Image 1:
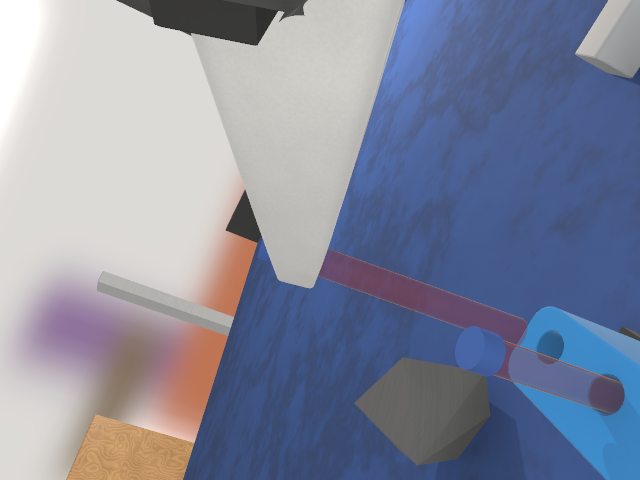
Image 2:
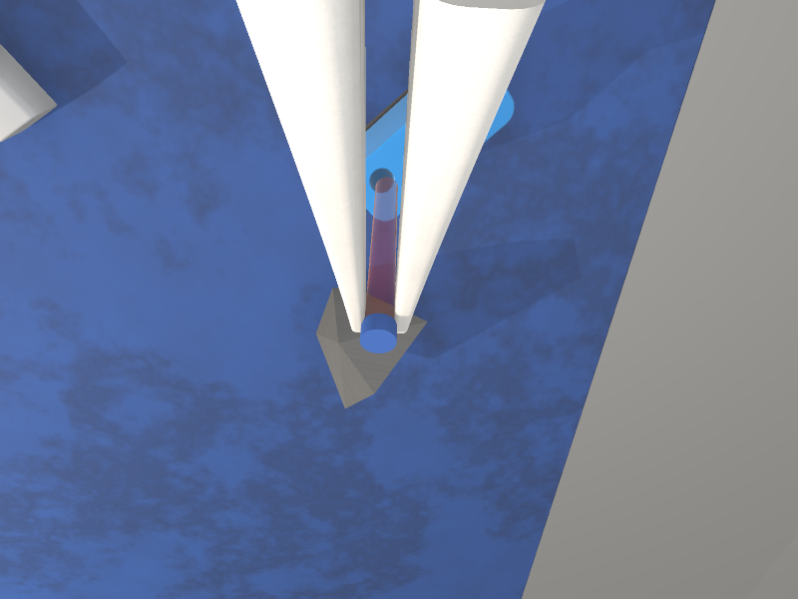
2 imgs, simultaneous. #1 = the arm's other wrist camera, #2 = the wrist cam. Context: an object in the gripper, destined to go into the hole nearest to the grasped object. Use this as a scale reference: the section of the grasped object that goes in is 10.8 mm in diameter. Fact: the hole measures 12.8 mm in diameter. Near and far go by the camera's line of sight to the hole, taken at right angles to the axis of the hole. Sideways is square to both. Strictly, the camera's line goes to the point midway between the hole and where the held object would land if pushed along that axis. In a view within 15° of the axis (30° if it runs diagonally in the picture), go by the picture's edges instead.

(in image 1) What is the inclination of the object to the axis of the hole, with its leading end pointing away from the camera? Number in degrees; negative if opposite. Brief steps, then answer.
If it were straight, the object would be seen about 49° from end-on
It's seen about 67° from end-on
Its back end leans 67 - 49 = 18° farther from the camera, so its leading end points closer to the camera
So: -18
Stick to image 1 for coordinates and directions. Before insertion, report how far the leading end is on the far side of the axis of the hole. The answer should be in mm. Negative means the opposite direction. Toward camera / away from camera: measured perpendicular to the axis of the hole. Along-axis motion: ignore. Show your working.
Image 1: leading end at (520, 333), hole at (549, 347)
Image 2: leading end at (386, 186), hole at (382, 180)
Let g be the gap along the axis, d the offset away from image 1's camera, and s the offset downward in image 1
s ≈ -1.2 mm
In image 1 it looks 10.4 mm out along the axis: 0.72 g + 0.69 d = 10.4
In image 2 it looks 0.9 mm across the axis (right is positive): -0.86 d + 0.51 s = 0.9
Solving: g = 16.1 mm, d = -1.8 mm
So: -1.8
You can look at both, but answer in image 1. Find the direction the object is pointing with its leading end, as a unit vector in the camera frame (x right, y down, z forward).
[0.94, 0.34, 0.00]
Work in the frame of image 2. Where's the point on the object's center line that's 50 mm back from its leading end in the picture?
(383, 251)
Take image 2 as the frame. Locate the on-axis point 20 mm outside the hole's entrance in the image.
(387, 192)
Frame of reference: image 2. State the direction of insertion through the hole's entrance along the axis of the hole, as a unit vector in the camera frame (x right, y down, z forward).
[-0.17, -0.49, 0.86]
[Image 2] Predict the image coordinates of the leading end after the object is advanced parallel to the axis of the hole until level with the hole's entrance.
(382, 176)
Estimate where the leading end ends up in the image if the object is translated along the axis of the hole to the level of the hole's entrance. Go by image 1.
(553, 345)
